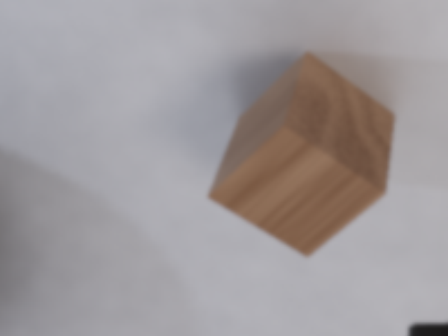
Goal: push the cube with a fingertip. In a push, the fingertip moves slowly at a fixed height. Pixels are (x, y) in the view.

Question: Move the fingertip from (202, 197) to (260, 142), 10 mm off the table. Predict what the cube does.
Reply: It slides, and turns clockwise by about 10° (seen from above).
